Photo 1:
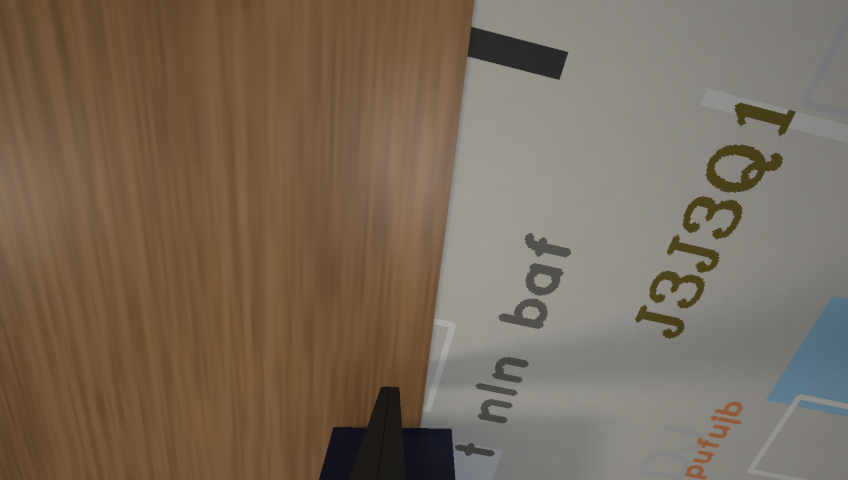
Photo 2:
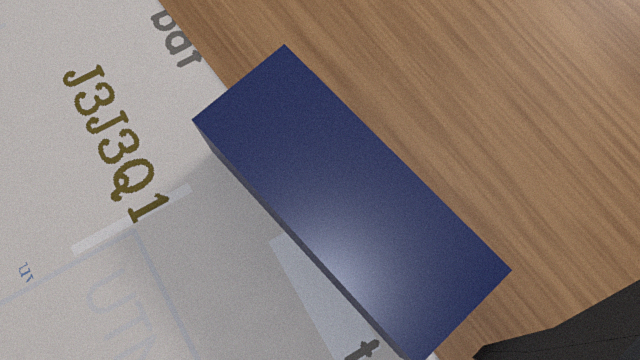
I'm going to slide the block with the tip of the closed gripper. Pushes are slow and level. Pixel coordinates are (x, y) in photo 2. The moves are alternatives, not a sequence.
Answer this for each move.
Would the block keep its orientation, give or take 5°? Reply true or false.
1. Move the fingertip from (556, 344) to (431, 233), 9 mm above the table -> false
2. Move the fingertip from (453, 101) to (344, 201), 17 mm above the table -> true
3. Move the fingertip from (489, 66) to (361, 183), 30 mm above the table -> true
